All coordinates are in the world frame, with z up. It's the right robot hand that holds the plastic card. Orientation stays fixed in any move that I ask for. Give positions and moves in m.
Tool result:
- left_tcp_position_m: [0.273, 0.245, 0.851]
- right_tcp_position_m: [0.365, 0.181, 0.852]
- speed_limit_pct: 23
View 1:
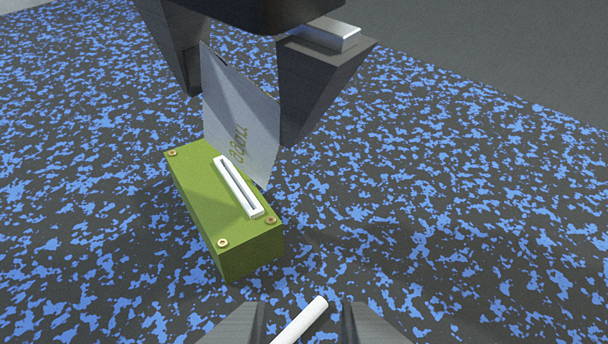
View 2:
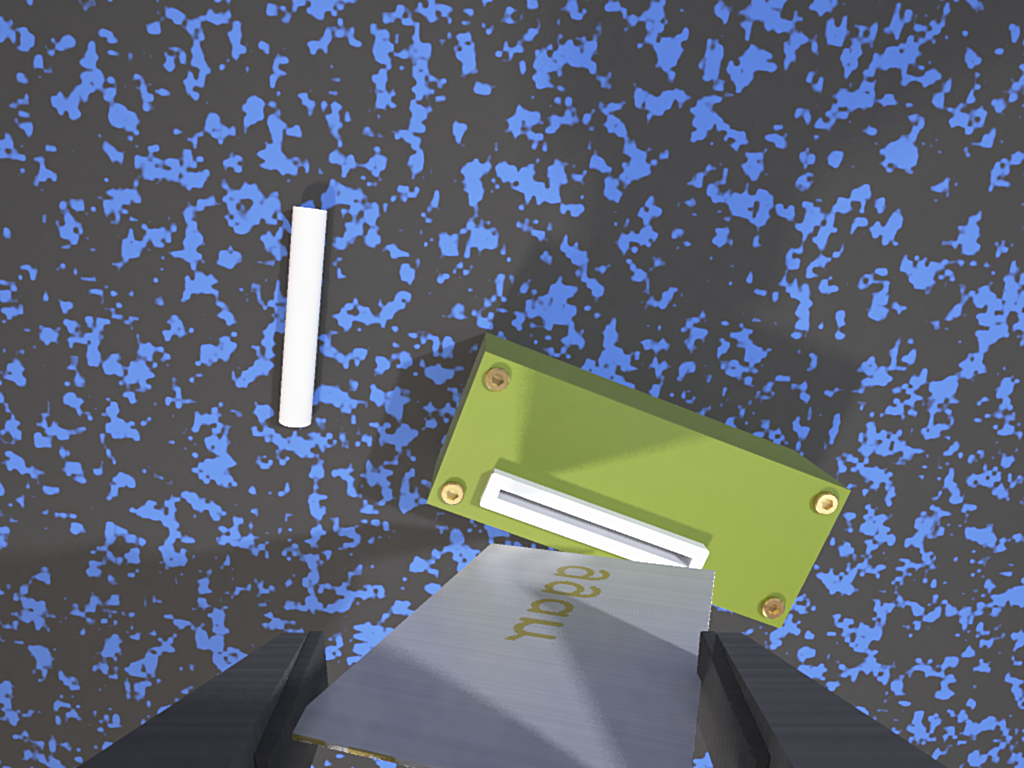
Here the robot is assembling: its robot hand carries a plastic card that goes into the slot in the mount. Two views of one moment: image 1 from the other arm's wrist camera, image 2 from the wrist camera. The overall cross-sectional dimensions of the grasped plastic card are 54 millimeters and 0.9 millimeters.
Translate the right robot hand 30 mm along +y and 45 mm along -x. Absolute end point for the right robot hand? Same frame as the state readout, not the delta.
[0.320, 0.211, 0.852]
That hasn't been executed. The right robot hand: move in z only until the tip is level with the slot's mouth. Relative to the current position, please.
[0.000, 0.000, -0.020]
